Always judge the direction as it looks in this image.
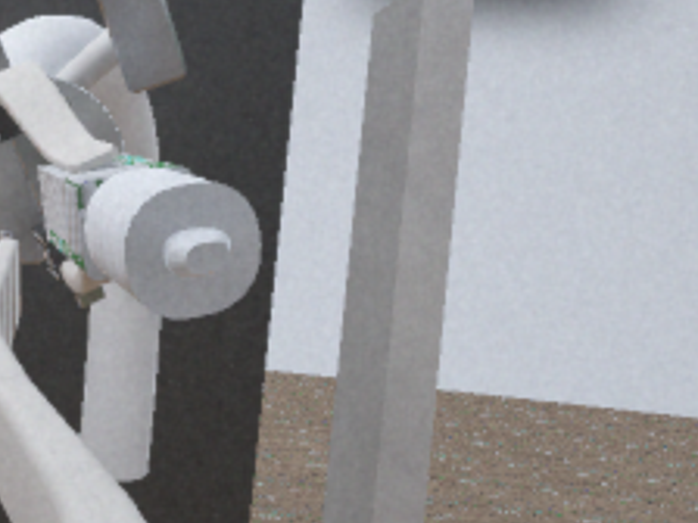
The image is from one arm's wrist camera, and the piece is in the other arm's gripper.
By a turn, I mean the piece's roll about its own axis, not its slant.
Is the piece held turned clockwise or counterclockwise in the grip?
Clockwise
